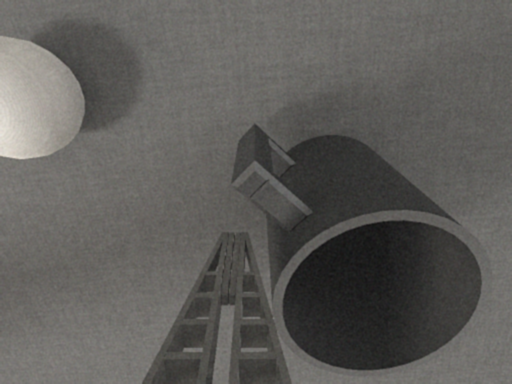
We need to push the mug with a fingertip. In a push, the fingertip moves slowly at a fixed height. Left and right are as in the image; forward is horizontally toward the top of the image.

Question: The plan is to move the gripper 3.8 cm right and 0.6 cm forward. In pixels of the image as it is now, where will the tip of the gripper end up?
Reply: (332, 223)

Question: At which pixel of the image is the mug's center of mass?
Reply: (334, 221)

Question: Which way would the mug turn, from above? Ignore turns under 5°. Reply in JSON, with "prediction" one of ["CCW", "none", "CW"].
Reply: {"prediction": "CW"}

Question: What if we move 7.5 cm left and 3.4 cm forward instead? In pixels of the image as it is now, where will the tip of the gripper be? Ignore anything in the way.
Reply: (17, 155)

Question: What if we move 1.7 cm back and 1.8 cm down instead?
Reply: (239, 245)

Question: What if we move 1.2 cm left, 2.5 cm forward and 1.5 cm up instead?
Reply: (193, 196)
